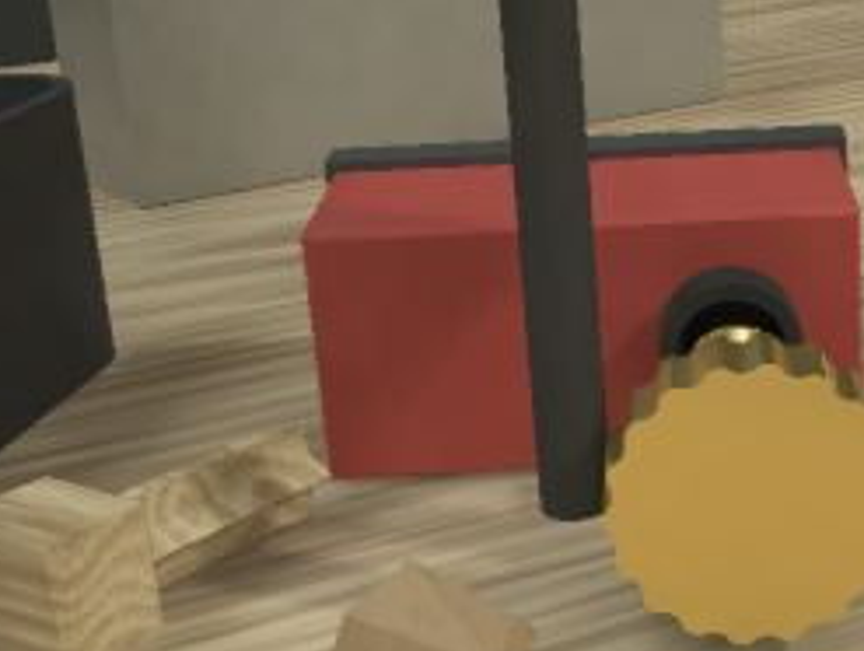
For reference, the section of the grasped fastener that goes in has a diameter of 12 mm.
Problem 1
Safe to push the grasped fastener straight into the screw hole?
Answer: Yes. It's lined up and straight, so push it straight in.
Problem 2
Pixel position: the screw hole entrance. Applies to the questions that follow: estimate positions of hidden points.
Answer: [732, 353]
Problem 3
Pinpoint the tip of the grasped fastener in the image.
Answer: [736, 374]
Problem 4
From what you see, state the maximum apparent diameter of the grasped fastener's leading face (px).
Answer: 103
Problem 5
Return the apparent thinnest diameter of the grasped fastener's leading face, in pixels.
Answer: 96
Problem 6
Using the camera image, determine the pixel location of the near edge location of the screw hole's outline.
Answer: [725, 300]
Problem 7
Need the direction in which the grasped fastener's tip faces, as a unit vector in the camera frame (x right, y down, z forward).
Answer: [-0.06, -0.36, 0.93]
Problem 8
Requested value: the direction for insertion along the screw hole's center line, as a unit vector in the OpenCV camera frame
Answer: [-0.05, -0.36, 0.93]
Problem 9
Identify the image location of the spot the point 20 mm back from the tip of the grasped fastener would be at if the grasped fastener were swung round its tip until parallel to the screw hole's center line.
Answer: [744, 438]
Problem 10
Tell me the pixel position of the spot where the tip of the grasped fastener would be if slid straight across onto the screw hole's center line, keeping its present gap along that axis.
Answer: [735, 374]
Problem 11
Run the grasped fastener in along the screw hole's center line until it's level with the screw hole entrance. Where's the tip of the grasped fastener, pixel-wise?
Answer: [733, 353]
